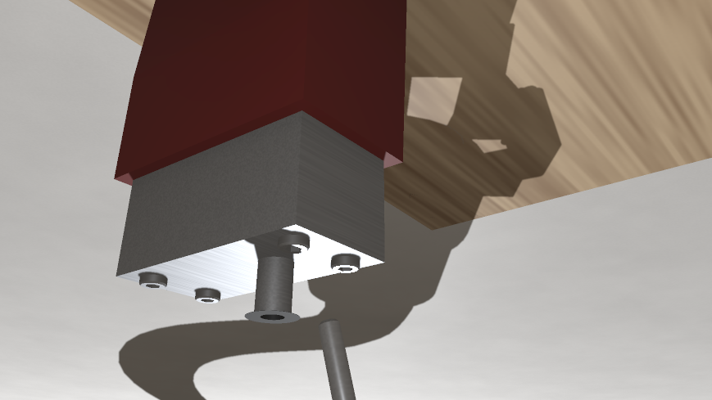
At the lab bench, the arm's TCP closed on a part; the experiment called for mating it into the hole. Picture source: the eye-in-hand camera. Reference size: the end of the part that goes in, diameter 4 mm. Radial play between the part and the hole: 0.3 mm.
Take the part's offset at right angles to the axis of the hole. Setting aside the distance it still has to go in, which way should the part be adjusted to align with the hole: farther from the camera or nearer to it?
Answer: Farther
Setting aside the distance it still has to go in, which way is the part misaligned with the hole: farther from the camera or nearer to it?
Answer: Nearer
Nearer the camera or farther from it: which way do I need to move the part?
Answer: Farther from it.
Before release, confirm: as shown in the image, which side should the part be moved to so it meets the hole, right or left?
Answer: Left
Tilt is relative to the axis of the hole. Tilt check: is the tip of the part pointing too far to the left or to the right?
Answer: left
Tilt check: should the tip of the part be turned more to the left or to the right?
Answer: right
